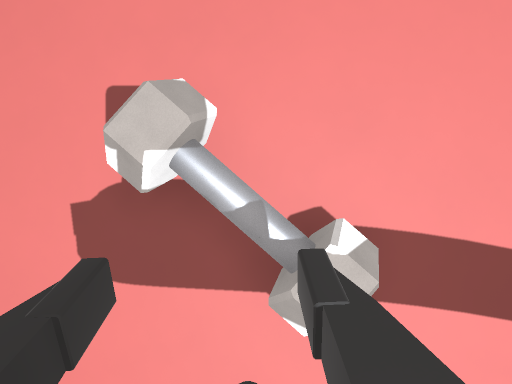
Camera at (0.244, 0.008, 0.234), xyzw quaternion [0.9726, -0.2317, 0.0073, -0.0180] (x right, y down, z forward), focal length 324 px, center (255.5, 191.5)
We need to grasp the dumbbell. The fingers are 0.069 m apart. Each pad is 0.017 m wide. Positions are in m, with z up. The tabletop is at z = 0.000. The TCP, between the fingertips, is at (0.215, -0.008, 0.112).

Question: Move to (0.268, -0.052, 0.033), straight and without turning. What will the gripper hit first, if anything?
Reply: The dumbbell

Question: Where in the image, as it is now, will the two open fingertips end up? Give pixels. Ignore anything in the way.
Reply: (278, 275) and (389, 271)

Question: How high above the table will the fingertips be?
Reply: 0.033 m

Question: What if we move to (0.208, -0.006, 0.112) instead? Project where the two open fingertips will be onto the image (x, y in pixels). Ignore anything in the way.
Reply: (93, 286) and (277, 278)

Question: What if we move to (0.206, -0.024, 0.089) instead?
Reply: (132, 311) and (288, 305)
